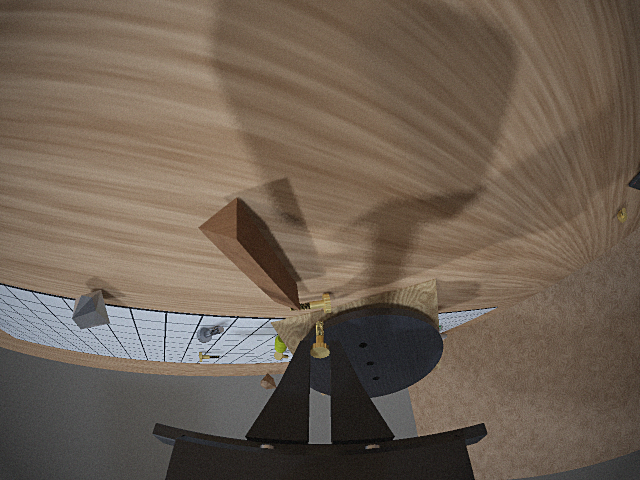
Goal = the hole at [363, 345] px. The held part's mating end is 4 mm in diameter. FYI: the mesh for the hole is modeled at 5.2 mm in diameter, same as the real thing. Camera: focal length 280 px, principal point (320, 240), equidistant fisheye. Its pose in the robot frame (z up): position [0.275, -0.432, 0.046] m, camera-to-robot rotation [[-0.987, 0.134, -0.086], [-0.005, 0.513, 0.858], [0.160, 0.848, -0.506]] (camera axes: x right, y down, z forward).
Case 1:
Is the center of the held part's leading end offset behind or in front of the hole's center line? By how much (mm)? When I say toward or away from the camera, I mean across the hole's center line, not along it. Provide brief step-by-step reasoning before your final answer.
Tip at (319, 323), hole at (363, 345)
Gap along the axis ≈ 5.2 mm
Pushed straight in, it lands at (319, 316)
Its miss has a component of 32.4 px toward the viewer
Scale that way ≈ 1.11 px/mm
Offset = 32.4 / 1.11 = 29.2 mm
Answer: in front, 29.2 mm
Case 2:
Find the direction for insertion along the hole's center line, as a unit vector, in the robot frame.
[-0.14, 0.47, -0.87]
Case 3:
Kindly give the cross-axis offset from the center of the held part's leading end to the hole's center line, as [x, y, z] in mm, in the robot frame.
[-23.9, 23.2, 16.5]
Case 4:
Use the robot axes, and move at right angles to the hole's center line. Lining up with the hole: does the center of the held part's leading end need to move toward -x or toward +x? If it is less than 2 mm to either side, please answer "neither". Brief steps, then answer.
Move to the right ≈ 23.2 mm, along [-0.99, -0.10, 0.11]
Move away from the viewer ≈ 29.1 mm, along [-0.03, 0.88, 0.48]
x: 23.2 × -0.99 + 29.1 × -0.03 = -23.8 mm
Answer: -x
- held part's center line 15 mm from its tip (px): (319, 346)
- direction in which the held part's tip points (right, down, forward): [0.00, -0.51, 0.86]
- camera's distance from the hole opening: 17.4 cm
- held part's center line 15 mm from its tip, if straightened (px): (319, 346)
